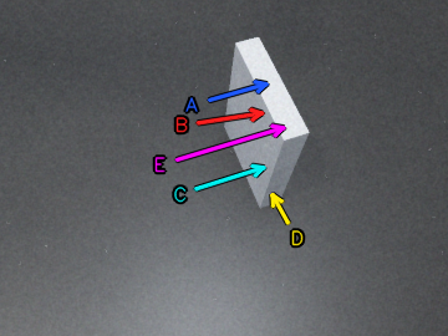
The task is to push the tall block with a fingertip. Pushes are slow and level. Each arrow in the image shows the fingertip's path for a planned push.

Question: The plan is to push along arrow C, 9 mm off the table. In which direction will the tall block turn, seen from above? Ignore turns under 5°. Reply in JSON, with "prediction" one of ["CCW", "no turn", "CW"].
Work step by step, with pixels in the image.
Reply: The push goes from [196, 188] to [263, 167].
In the image, it goes mostly right.
The center of mass is at [259, 129]. Projected to the push's height, it's at [252, 156].
The push's line passes below the center of mass.
Pushing right, below the center of mass, turns it counterclockwise.
Answer: {"prediction": "CCW"}
